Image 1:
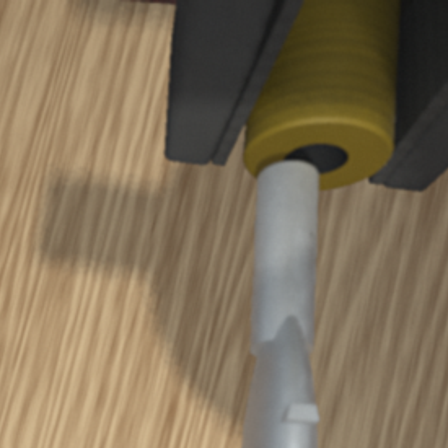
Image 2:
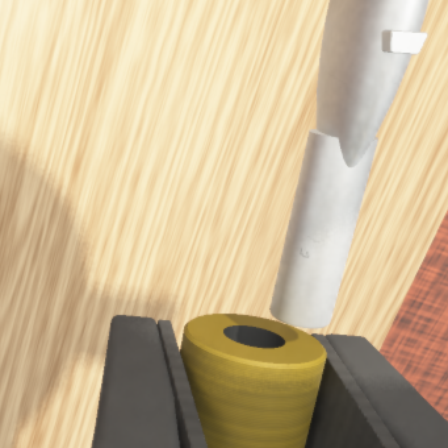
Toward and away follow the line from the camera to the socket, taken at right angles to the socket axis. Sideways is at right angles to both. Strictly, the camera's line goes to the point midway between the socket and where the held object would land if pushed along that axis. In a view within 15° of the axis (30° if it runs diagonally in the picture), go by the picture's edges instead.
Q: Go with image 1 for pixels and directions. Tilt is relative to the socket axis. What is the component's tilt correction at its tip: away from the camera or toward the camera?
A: The tip needs 3° toward the camera.
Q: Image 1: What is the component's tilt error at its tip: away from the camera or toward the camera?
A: The tip is off by 3° away from the camera.
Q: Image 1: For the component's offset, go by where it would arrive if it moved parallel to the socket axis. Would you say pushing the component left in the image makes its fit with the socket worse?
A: Yes
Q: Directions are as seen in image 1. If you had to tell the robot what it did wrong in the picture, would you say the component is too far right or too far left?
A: I'd say it's too far left.
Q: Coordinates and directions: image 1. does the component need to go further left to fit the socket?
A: no
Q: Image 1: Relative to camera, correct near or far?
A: Far
